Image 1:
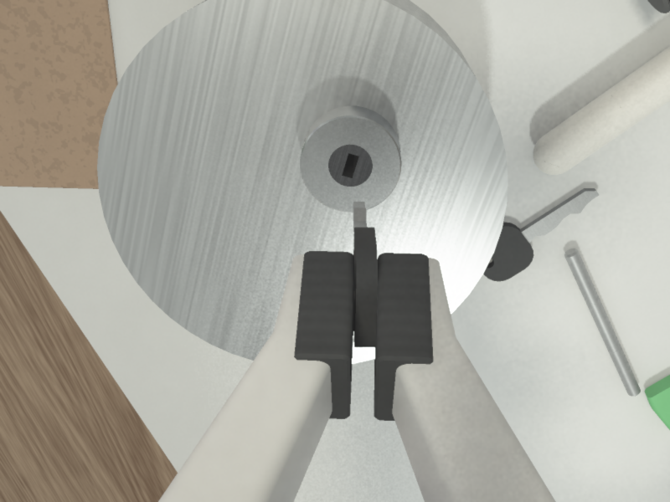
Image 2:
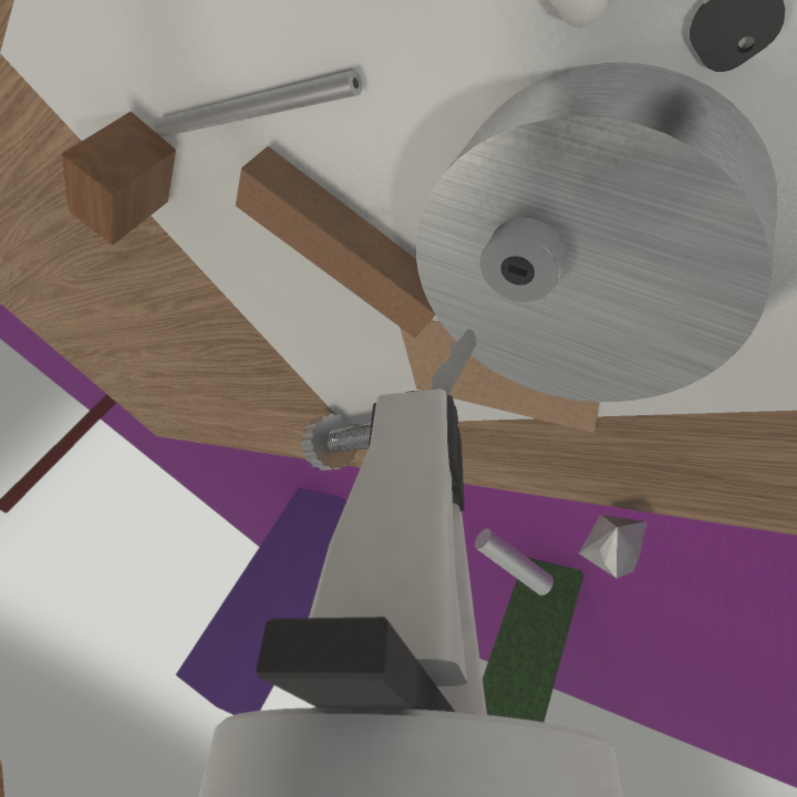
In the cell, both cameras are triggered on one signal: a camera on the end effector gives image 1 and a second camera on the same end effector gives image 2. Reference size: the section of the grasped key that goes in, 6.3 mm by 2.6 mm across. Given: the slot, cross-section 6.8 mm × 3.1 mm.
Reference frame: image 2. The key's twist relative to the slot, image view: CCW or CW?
CCW
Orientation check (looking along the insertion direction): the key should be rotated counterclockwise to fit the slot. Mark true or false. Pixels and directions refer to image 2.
False
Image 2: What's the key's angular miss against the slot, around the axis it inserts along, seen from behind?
15 degrees counterclockwise
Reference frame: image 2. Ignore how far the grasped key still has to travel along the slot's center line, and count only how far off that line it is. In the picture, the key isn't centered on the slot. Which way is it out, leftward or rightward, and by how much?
Leftward, 4.0 mm
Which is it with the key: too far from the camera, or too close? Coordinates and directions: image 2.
Too close to the camera, 1.4 mm.
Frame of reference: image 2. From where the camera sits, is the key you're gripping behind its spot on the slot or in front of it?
In front
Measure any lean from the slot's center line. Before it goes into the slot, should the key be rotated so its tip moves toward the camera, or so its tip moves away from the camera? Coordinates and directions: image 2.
It should be rotated so its tip moves toward the camera.
